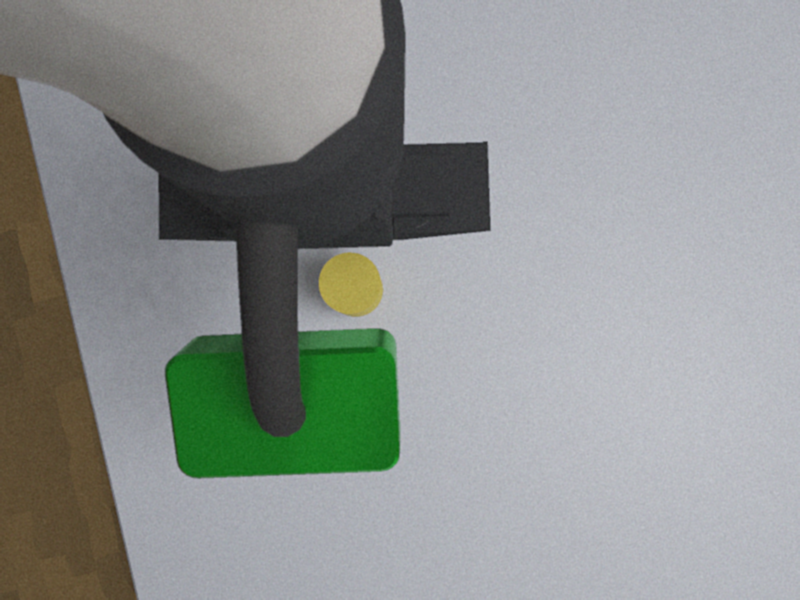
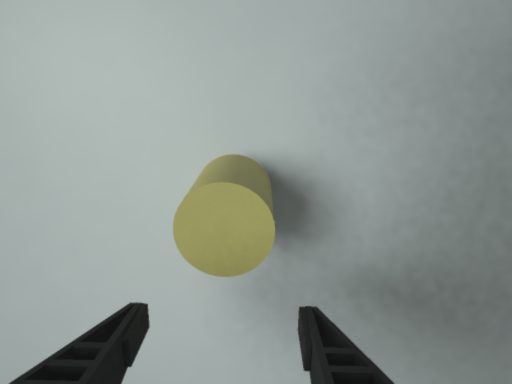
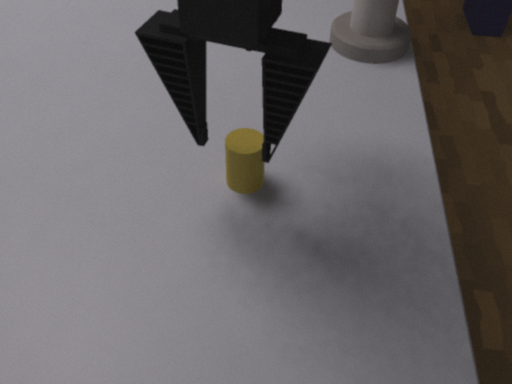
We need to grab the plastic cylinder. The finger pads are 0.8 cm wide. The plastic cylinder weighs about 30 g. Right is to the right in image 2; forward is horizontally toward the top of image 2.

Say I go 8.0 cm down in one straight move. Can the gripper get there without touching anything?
No
